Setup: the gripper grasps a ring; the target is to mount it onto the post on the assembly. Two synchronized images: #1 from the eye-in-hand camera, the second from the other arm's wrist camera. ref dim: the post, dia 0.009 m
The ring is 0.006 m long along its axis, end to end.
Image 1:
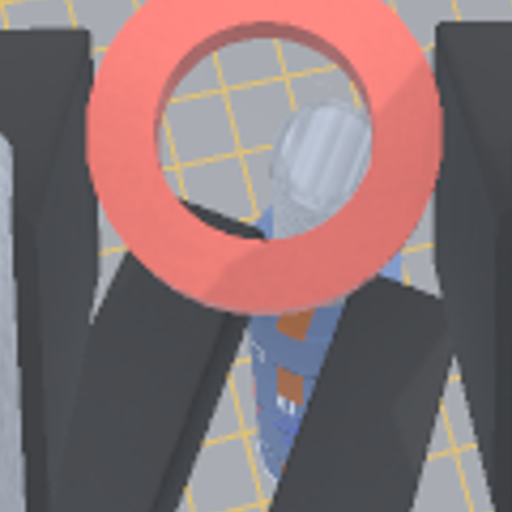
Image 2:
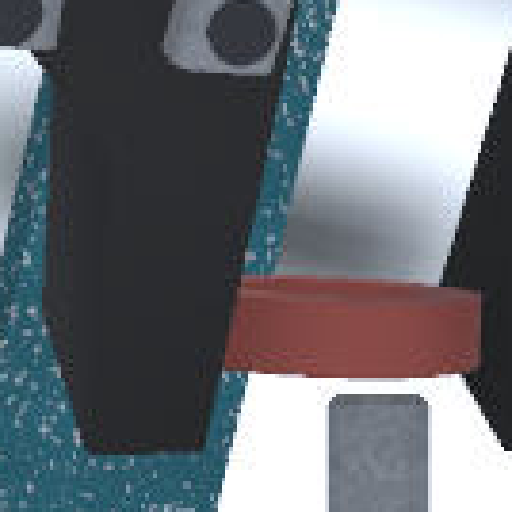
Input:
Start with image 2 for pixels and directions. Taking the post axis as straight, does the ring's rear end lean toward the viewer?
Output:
Yes
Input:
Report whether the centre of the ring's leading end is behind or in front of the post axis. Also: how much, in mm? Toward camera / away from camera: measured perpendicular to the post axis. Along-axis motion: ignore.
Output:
In front, 1.9 mm
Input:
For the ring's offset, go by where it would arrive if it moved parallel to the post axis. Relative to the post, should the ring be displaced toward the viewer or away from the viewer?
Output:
Away from the viewer
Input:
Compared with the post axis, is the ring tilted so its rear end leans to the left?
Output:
No
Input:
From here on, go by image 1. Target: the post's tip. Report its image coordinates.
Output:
(329, 151)
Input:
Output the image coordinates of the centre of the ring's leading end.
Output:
(265, 142)
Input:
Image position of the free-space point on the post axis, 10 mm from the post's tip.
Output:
(331, 110)
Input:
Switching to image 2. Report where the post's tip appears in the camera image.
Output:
(378, 392)
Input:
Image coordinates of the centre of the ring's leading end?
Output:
(325, 358)
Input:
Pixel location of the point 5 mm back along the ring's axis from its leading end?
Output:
(327, 299)
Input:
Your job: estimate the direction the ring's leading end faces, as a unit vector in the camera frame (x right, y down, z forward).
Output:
[-0.05, 0.98, 0.21]
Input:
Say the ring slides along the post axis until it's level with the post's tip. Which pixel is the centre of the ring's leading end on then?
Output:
(325, 392)
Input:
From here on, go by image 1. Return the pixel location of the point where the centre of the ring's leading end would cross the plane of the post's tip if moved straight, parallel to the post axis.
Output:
(266, 153)
